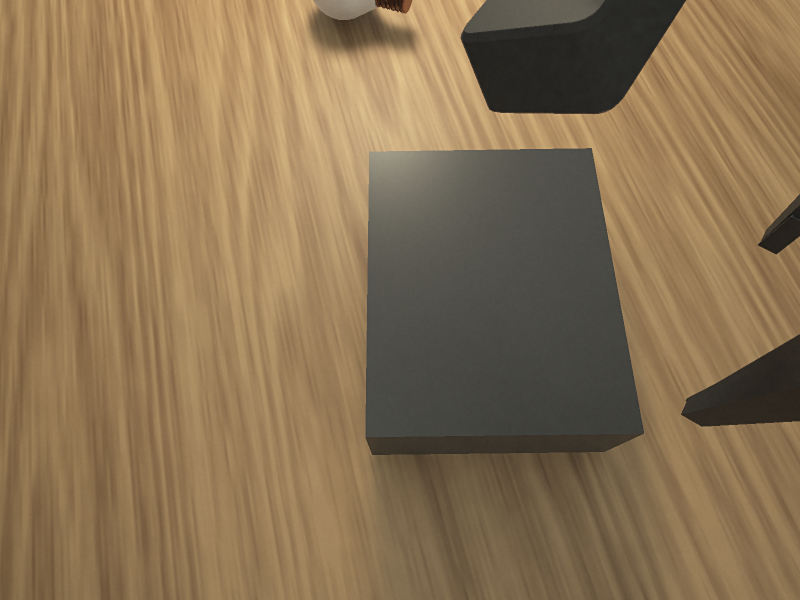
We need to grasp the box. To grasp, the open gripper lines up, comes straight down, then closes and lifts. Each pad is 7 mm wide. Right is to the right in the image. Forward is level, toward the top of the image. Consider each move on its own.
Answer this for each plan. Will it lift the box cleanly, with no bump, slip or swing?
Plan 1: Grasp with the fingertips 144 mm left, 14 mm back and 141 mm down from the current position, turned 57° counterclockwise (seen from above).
No
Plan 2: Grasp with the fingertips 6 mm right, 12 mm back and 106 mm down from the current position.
No
